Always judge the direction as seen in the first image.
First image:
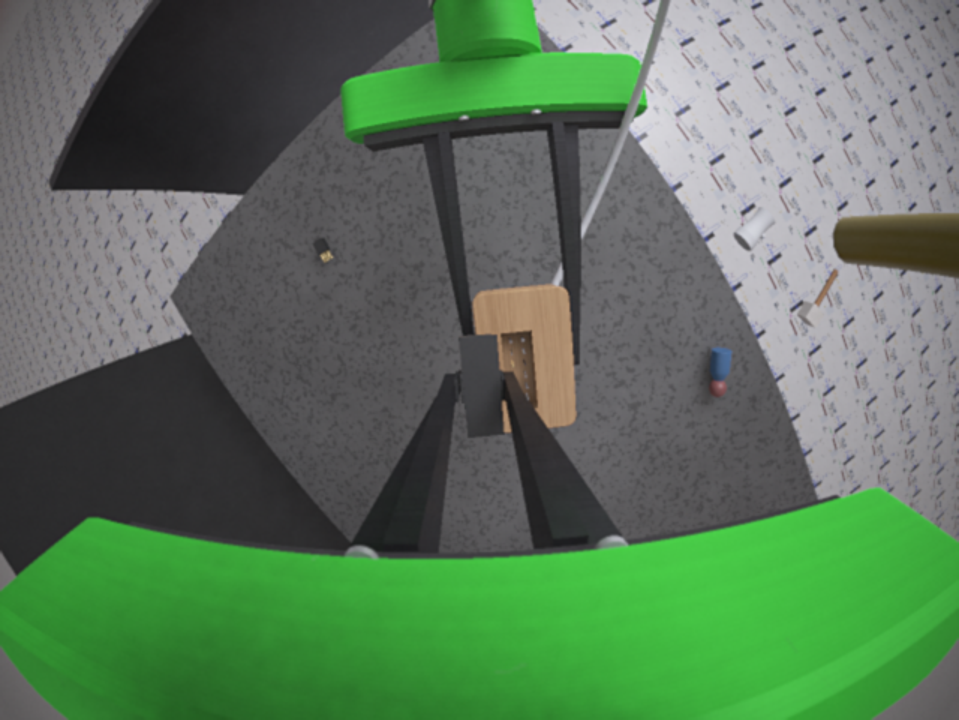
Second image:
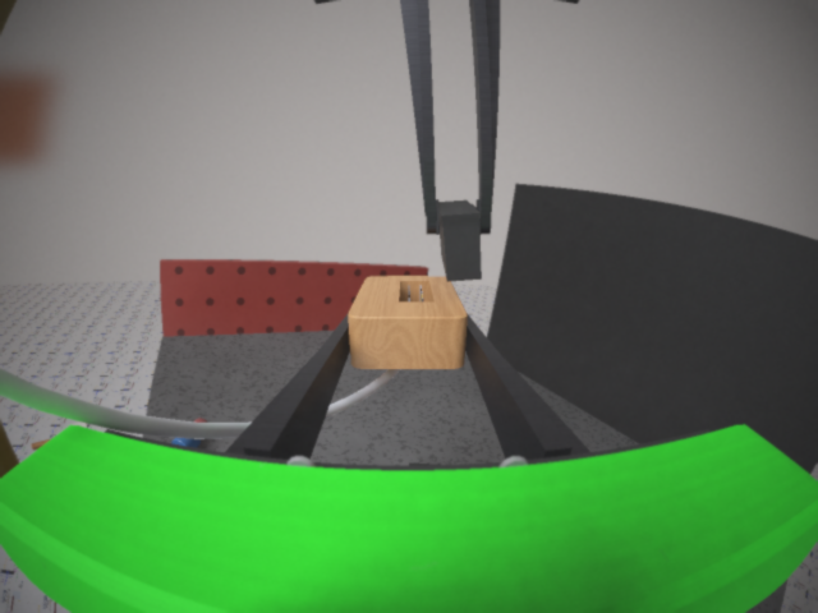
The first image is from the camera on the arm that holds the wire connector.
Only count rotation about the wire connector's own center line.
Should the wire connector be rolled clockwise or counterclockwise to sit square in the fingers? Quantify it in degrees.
Clockwise, 2°
